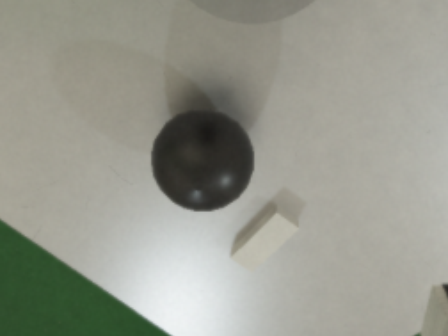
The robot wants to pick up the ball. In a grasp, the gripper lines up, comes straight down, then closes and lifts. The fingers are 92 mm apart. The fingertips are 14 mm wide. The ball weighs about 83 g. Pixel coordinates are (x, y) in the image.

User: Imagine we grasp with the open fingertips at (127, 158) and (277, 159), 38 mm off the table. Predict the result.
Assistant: It's held firmly, and lifts cleanly.
